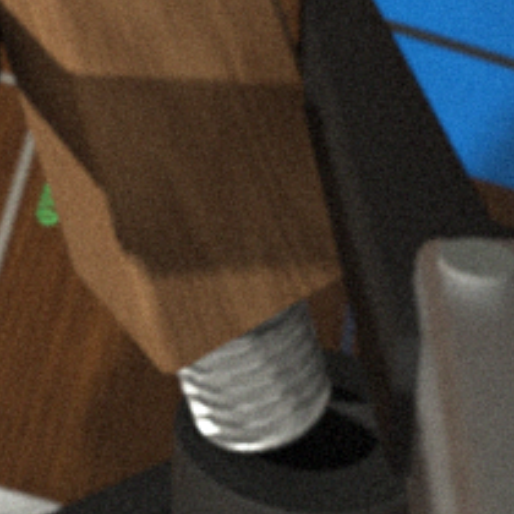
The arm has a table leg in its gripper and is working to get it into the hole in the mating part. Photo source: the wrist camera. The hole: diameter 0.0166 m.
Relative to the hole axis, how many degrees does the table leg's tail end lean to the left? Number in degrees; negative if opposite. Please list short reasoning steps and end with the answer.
Leading end at (263, 401)
30 mm back along its center line: (191, 187)
If it were straight, that would be at (275, 160)
The difference has a component of 80.0 px to the left
At about 9.7 px/mm, that's 80.0 / 9.7 = 8.2 mm
Its tail end leans asin(8.2 / 30) = 16° that way, so its leading end points to the right
Final answer: 16
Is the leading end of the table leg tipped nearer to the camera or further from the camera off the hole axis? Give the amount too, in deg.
Further, 9°
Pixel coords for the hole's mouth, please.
(308, 423)
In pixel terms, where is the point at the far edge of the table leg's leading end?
(264, 355)
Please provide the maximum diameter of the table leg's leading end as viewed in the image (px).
129 px
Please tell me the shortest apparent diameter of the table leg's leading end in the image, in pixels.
90 px
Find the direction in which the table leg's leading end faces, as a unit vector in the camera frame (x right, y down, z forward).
[0.27, 0.85, 0.45]
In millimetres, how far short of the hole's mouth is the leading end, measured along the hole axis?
3.1 mm
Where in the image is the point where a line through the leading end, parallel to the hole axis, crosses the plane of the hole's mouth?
(262, 424)
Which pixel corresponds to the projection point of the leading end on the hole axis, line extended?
(310, 400)
